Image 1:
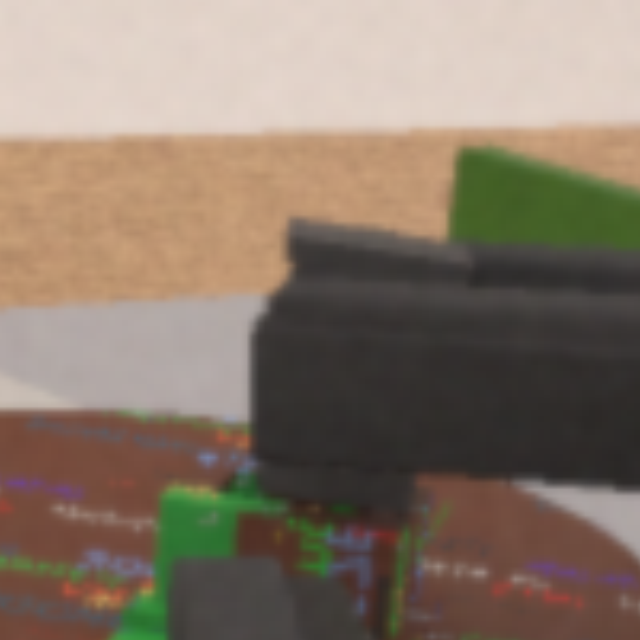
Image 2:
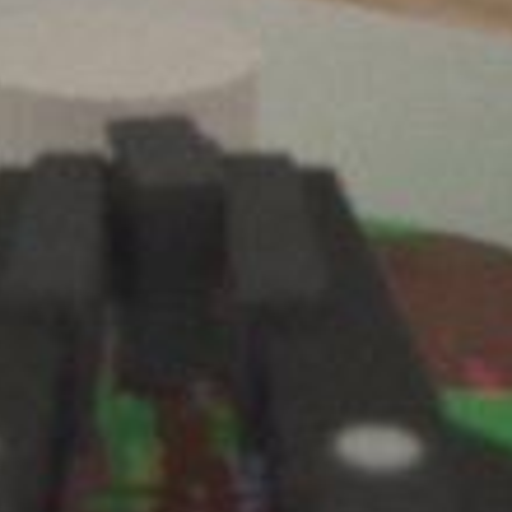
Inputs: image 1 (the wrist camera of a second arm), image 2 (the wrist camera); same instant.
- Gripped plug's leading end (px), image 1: (331, 490)
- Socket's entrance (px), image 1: (299, 492)
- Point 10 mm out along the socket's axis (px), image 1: (312, 377)
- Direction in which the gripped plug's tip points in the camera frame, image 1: [-0.14, 0.91, 0.39]
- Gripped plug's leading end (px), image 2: (158, 349)
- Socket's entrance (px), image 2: (188, 347)
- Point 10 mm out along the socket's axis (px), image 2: (191, 255)
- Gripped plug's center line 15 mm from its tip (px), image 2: (163, 210)
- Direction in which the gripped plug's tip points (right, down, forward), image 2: [-0.03, 0.88, 0.48]
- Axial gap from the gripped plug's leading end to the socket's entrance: 1.5 mm
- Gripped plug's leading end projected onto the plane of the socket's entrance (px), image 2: (158, 363)
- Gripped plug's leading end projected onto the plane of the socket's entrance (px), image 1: (329, 507)
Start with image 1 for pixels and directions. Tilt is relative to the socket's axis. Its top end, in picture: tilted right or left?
right
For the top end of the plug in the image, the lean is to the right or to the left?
right
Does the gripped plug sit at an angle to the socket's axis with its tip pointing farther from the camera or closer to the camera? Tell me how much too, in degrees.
0°
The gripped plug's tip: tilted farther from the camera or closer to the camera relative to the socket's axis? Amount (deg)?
0°
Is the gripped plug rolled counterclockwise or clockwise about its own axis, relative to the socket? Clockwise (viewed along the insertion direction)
Counterclockwise
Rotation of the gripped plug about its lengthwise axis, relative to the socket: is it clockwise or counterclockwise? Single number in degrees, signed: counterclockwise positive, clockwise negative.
13
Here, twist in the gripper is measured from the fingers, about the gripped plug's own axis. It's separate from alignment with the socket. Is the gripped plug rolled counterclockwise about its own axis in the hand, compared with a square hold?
Yes
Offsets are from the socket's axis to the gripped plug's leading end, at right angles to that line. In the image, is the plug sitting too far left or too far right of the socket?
Right
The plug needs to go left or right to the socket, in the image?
Left
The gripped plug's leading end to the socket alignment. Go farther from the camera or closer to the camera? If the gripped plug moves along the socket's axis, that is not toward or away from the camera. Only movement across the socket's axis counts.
Farther
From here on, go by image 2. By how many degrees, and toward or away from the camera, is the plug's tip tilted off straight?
4 degrees, away from the camera.
